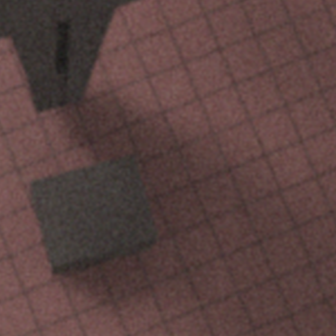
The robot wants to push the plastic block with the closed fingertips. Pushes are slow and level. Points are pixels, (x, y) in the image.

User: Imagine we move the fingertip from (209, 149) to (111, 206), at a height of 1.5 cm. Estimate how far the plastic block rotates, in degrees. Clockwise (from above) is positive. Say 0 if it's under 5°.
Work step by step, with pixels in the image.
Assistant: In the image, it goes mostly left.
The center of mass is at (92, 216).
The push's line passes through the center of mass.
Pushing left, through the center of mass, slides it with almost no turn.
Answer: 0
